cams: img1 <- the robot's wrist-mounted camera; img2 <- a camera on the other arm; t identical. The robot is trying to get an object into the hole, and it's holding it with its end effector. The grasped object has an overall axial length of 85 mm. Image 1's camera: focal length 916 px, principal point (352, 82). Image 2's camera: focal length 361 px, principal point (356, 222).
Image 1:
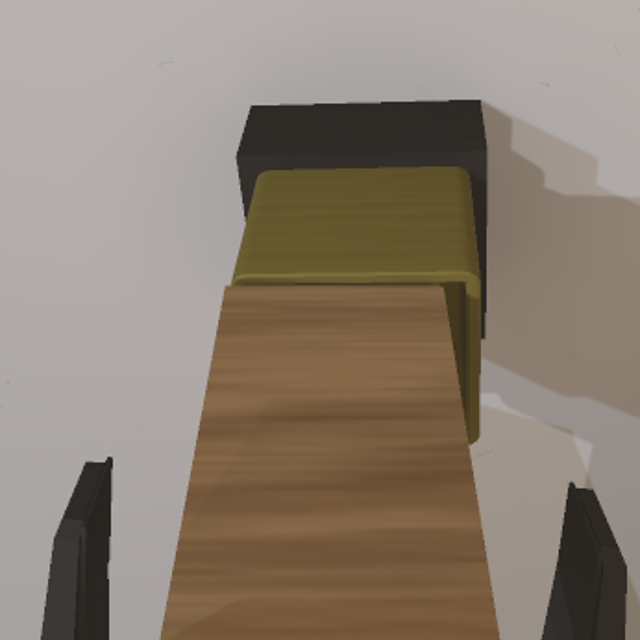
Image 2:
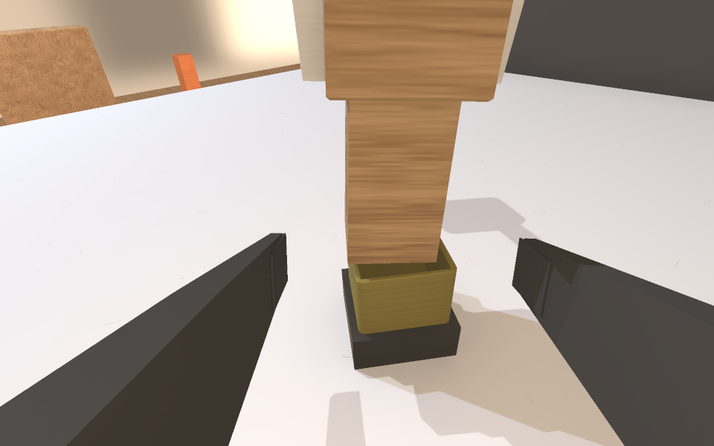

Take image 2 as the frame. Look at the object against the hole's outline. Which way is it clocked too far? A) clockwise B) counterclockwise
A

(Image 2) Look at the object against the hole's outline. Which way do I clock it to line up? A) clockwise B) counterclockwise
B

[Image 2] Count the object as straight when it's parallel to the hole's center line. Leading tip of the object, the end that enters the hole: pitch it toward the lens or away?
Away

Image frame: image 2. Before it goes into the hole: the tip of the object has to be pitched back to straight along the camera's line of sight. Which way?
Away from the lens

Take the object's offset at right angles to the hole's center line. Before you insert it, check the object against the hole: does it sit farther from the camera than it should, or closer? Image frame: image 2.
Farther

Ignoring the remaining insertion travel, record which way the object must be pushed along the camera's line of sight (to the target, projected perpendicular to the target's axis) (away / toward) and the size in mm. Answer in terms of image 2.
Toward, 0.7 mm

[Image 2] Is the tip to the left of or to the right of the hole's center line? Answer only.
left

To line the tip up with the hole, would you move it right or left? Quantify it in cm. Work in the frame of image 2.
right, 0.43 cm

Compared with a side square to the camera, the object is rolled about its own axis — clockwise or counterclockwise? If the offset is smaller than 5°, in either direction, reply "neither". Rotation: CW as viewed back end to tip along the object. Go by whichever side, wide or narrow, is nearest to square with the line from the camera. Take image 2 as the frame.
counterclockwise
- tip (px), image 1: (334, 370)
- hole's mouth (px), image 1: (360, 366)
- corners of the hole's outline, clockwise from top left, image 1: (244, 287), (466, 284), (466, 438), (267, 438)
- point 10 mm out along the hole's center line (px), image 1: (357, 416)
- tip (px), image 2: (386, 239)
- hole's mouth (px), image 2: (396, 245)
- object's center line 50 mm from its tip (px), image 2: (395, 114)
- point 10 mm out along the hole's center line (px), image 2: (397, 225)
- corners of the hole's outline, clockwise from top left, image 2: (350, 226), (425, 218), (451, 267), (361, 278)
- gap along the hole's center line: 0.23 cm
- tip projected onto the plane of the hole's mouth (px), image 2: (386, 244)
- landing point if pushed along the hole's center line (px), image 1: (335, 359)

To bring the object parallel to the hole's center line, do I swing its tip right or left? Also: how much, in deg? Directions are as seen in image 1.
right, 3°

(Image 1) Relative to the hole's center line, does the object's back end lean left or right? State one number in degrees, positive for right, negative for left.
3
